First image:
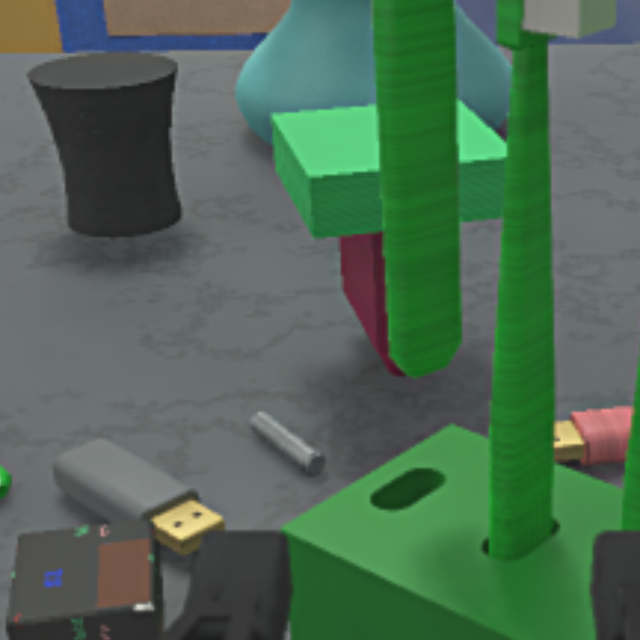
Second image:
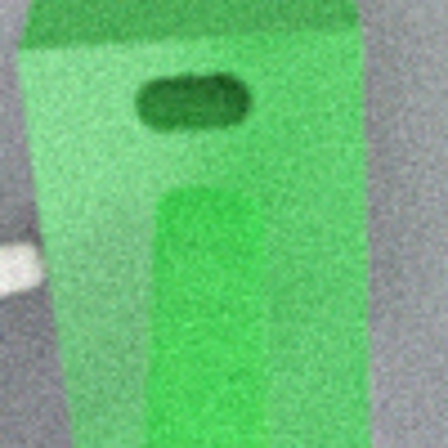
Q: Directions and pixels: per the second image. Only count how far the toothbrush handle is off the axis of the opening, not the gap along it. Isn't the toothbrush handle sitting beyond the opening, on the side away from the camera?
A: Yes

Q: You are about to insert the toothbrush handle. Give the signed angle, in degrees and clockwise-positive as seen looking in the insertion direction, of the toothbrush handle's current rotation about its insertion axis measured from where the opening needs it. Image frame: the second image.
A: +12°

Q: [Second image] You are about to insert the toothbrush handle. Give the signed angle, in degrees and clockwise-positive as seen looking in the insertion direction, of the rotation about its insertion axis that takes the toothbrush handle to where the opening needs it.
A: -12°

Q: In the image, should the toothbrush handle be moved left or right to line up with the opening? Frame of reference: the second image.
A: Left
